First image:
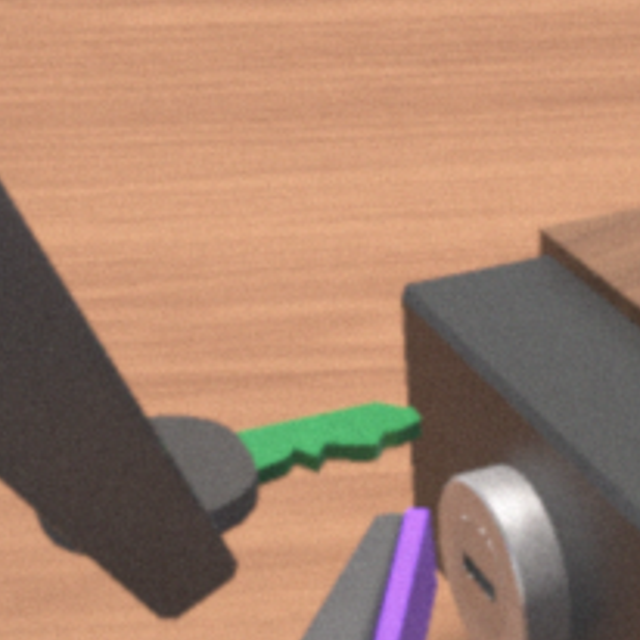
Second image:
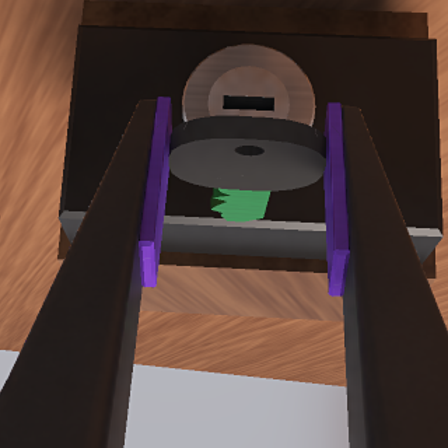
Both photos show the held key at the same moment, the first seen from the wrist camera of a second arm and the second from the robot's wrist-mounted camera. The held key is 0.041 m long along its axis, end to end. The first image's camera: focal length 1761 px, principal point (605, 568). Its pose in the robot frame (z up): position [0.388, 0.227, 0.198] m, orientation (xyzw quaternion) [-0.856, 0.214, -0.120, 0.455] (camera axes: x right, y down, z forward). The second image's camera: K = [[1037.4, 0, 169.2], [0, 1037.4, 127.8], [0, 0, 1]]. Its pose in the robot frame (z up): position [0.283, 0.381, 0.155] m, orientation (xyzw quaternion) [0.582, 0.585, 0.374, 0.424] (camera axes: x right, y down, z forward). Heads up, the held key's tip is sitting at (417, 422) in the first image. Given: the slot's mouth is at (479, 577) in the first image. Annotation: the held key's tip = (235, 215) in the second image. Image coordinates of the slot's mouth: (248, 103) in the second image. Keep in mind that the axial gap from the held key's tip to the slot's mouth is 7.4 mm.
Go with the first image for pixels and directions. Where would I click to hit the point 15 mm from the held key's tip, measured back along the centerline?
(283, 452)

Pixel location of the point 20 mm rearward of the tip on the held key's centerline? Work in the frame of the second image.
(242, 177)

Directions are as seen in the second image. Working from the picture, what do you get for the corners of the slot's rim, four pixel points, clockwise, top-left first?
(223, 95), (274, 97), (274, 111), (222, 108)

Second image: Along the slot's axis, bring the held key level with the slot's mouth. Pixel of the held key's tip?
(234, 227)

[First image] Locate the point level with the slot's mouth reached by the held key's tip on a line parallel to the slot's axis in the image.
(479, 407)

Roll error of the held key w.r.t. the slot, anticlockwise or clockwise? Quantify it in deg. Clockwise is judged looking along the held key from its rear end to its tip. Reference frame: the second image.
0°

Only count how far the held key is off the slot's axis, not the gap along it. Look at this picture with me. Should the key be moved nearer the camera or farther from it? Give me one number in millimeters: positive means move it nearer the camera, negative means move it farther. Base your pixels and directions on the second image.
-23.6 mm

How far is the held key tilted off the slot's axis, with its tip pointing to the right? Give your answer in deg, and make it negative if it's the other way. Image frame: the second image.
-2

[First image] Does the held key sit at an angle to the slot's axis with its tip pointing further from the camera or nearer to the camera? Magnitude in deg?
1° nearer

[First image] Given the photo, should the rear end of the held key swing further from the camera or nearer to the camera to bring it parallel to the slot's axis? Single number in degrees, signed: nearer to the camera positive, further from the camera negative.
1

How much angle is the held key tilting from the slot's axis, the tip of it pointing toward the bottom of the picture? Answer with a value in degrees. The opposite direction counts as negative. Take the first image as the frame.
1

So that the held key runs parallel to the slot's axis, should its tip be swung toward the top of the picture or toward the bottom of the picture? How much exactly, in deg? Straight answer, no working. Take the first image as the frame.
1° up
